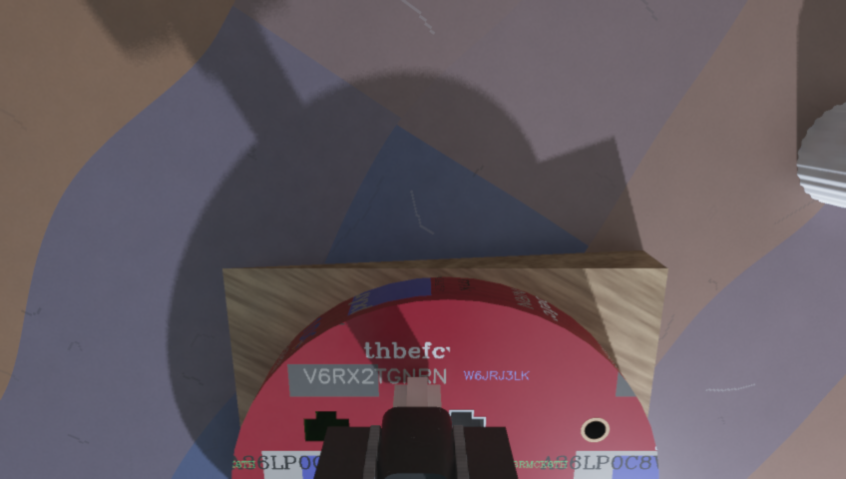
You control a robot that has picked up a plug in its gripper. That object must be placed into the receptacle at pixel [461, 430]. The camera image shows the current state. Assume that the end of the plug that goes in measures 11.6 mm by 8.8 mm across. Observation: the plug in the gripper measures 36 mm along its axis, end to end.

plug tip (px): (417, 395)
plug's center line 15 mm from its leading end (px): (417, 432)
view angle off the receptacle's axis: 36.4 degrees
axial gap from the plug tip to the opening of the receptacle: 2 mm
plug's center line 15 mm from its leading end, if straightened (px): (416, 432)
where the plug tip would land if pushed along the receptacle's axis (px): (417, 390)

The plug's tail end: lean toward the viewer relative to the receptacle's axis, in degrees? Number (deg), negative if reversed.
-0.2

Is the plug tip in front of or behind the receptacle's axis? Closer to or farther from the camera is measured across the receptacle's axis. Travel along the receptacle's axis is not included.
in front

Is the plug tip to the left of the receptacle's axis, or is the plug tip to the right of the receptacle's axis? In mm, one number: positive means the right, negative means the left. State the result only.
-11

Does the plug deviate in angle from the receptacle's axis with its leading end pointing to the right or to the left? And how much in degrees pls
0.1 degrees left

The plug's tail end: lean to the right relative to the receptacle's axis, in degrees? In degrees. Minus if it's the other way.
0.1

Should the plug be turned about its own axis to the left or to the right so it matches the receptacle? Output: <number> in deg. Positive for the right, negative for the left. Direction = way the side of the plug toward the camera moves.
0.0
